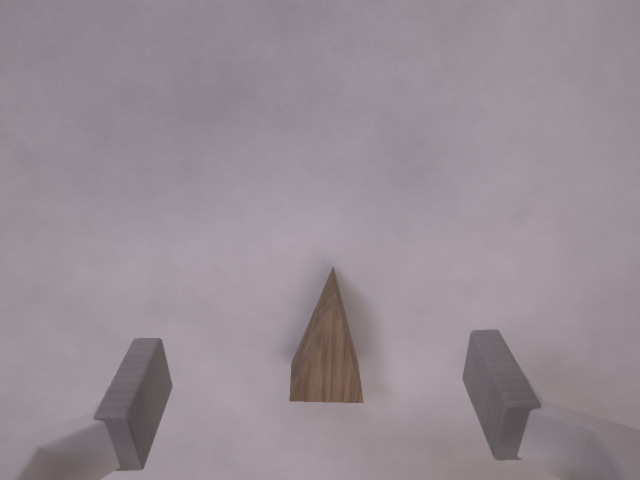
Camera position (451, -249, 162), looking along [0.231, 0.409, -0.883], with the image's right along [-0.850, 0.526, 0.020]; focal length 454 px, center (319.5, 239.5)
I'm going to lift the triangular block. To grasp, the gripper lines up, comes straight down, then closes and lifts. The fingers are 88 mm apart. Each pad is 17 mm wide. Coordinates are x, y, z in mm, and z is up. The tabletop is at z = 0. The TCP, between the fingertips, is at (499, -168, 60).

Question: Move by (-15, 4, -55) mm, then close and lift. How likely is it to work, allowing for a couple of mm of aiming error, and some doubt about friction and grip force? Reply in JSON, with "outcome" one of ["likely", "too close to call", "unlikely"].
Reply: {"outcome": "too close to call"}

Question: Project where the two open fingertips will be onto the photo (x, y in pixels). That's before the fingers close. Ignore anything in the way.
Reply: (241, 255) and (461, 250)

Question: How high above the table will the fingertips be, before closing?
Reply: 5 mm

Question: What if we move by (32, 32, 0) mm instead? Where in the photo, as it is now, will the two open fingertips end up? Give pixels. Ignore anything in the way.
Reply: (158, 461) and (416, 454)

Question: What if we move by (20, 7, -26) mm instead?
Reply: (157, 347) and (400, 341)

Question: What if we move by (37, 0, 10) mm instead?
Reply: (61, 438) and (359, 430)

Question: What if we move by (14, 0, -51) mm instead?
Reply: (175, 287) and (394, 282)

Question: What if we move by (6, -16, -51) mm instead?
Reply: (166, 248) and (395, 243)

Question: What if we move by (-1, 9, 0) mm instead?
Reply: (188, 380) and (478, 372)

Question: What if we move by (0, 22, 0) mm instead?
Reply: (215, 408) and (493, 400)

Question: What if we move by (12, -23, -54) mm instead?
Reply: (143, 237) and (371, 232)
